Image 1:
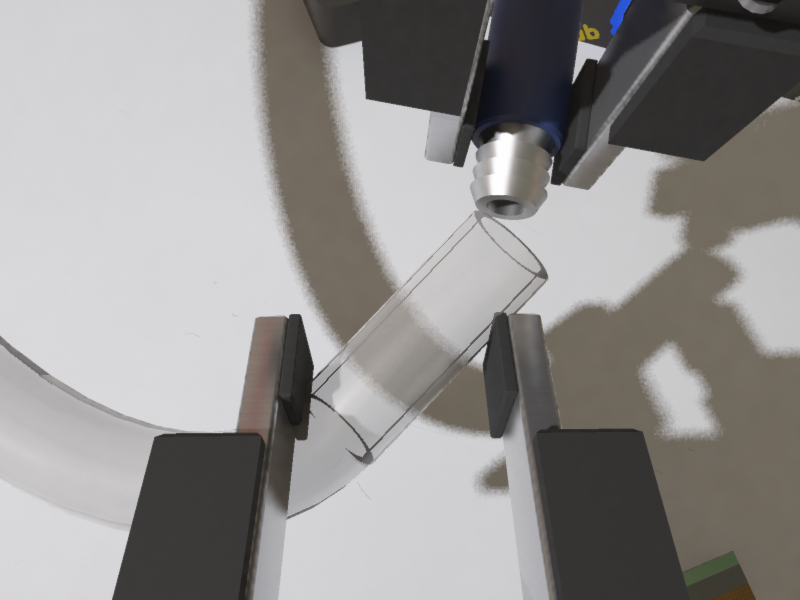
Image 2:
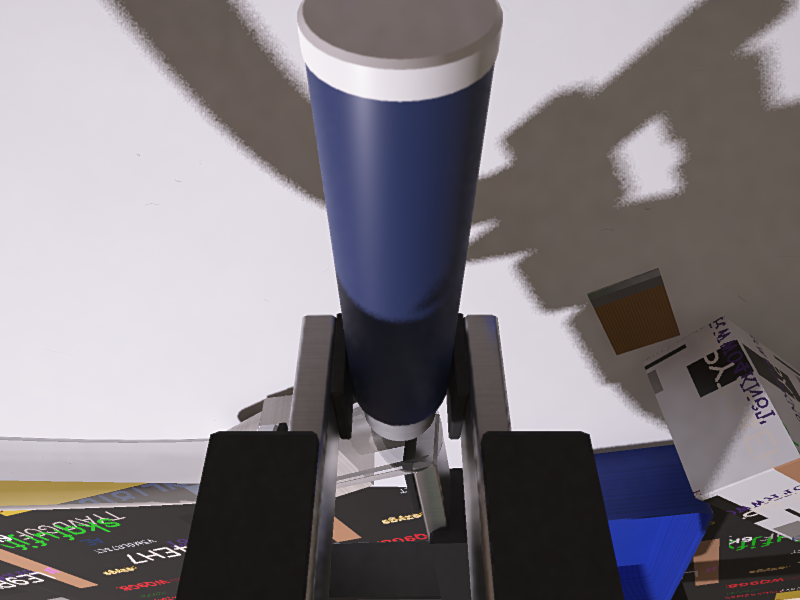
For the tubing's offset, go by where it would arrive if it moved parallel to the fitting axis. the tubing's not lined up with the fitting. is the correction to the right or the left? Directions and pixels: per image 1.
to the left
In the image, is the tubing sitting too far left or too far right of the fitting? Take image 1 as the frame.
Right
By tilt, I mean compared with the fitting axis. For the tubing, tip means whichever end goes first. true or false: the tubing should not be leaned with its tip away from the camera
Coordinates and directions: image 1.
false
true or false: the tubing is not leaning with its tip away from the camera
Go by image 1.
true
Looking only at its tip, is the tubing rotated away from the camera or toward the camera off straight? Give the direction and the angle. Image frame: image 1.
Toward the camera, 6°
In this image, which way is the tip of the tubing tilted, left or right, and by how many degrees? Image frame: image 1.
Right, 34 degrees
